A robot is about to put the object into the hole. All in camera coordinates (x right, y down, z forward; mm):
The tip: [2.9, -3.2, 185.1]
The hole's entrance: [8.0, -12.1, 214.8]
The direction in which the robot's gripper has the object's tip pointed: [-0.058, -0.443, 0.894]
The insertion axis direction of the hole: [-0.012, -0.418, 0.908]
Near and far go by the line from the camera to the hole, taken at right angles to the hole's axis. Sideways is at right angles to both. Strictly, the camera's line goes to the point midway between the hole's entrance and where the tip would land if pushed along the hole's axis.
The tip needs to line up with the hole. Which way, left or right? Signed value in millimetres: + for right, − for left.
+5.0

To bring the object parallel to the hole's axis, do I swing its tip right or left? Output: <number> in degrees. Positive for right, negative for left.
+2.5

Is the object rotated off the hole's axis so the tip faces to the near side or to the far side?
near side

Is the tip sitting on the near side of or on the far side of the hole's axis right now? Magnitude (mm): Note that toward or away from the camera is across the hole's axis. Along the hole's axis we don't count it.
near side, 4.9 mm
